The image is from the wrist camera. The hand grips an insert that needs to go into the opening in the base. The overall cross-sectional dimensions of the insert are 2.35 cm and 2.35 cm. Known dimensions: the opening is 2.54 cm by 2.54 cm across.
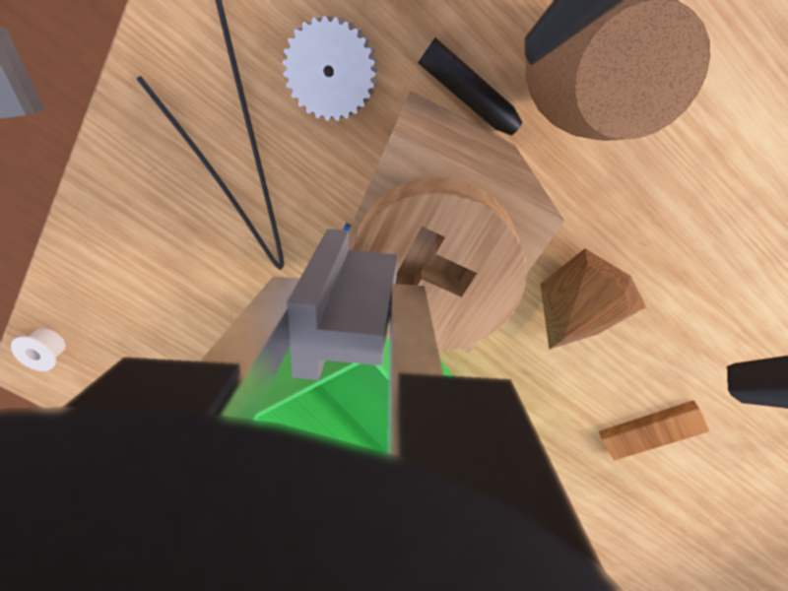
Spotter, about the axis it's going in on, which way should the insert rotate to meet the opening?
Clockwise
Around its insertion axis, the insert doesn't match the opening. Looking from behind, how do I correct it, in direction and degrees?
Clockwise by 21.4°
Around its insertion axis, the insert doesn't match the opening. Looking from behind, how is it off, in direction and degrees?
Counter-clockwise by 21.4°
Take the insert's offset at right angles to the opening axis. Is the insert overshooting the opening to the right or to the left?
left
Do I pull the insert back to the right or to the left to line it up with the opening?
right
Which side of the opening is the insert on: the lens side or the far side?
the lens side
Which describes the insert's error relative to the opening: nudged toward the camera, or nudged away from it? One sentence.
It's nudged toward the camera.
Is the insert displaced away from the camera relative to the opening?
No
